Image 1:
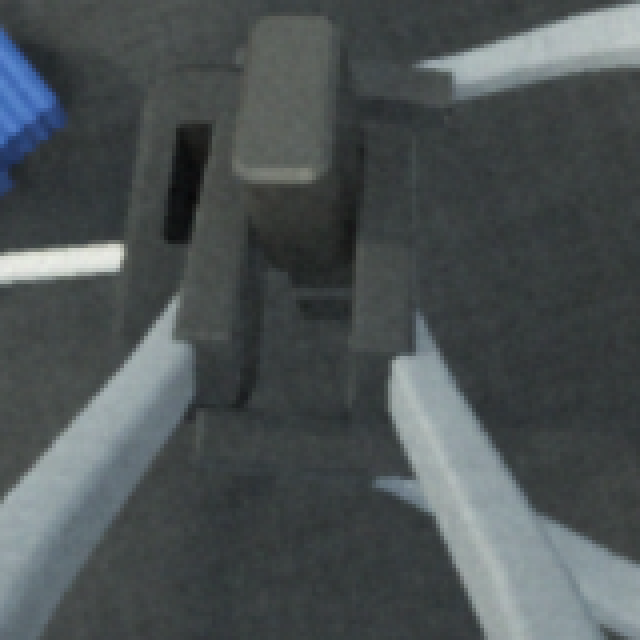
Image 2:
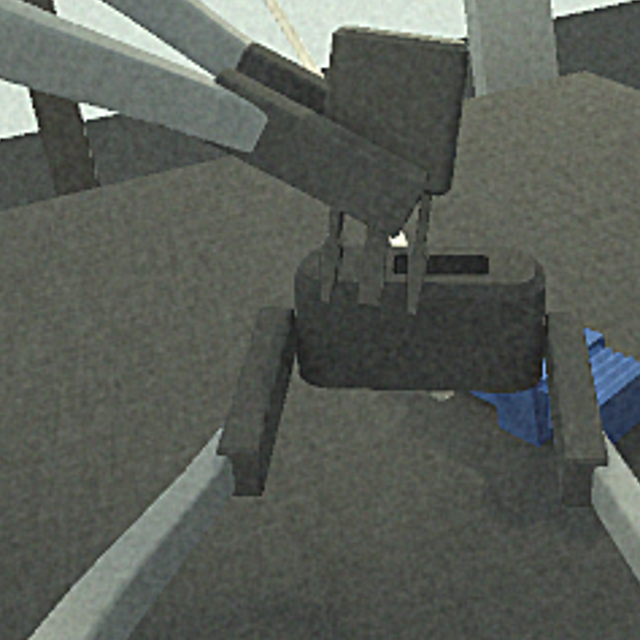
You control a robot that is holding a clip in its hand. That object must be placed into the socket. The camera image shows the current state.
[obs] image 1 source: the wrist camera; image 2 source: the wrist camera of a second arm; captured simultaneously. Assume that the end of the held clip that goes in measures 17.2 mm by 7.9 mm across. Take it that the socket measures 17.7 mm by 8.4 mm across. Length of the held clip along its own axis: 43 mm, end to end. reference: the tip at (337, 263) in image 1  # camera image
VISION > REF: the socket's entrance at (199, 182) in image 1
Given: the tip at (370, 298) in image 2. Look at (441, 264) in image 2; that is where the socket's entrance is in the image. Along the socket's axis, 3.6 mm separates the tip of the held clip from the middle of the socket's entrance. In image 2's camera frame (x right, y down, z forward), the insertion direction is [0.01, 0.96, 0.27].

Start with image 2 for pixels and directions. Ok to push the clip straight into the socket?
No. Tilt the clip's back end 8° to the left and 7° toward the viewer, pivoting on its tip. Shift the clip 12.3 mm to the right and 19.4 mm away from the viewer. Then guide it straight in.

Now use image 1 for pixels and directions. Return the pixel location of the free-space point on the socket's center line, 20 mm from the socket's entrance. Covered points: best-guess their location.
(185, 125)

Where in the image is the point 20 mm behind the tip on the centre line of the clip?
(316, 190)

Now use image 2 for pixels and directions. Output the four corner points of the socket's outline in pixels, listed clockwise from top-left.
(394, 253), (488, 255), (490, 275), (391, 274)

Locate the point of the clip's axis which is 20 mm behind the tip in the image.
(384, 178)

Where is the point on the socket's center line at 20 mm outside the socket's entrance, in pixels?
(440, 161)

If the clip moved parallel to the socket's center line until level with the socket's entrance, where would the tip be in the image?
(370, 318)

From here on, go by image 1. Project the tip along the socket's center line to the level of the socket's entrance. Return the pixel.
(337, 271)

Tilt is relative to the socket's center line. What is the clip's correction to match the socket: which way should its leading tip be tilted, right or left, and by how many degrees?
Left, 6 degrees

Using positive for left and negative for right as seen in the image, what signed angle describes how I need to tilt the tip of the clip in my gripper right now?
6°
